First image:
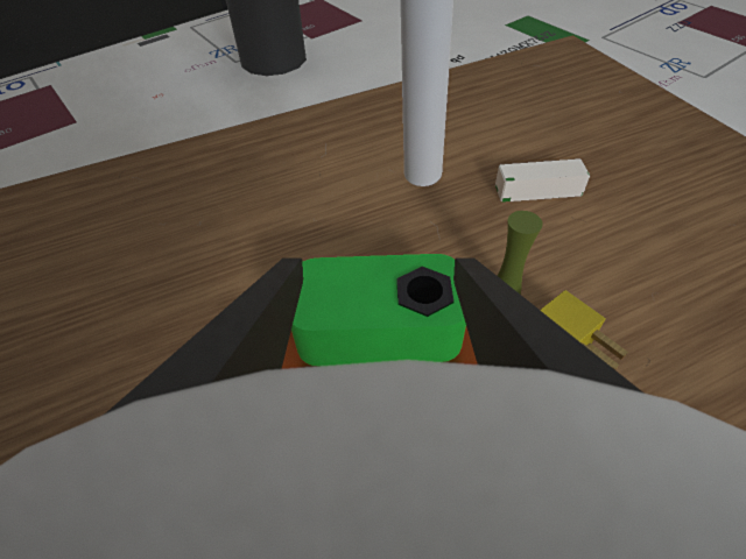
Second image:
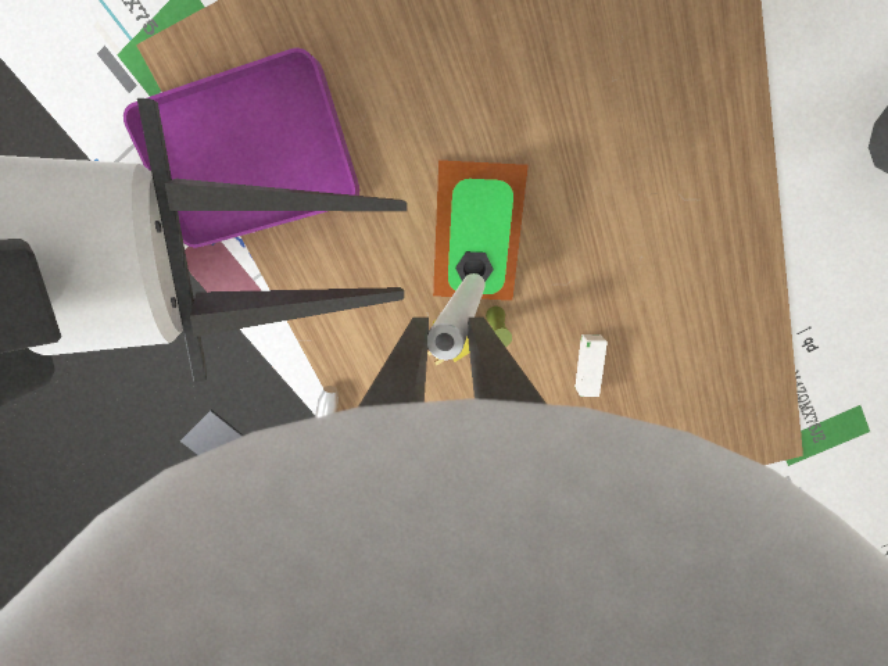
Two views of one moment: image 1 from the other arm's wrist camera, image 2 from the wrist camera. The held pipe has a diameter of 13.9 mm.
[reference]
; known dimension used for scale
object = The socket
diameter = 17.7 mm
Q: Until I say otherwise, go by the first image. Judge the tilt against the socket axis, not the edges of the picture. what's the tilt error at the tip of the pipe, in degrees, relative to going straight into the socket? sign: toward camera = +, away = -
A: -8°
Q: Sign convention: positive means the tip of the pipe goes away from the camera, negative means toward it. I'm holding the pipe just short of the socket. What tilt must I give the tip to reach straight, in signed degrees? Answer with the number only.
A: -8
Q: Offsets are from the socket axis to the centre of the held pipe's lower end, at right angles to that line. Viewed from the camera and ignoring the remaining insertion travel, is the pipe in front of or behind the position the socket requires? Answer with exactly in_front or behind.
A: in_front
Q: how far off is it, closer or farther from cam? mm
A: closer, 3.7 mm
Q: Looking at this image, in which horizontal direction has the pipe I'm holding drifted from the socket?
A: To the left.
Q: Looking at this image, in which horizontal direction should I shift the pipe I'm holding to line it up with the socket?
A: To the right.
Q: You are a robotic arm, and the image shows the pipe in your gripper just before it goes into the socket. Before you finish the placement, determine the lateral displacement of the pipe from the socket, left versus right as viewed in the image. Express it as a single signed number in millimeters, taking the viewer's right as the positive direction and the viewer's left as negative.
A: -4.1 mm
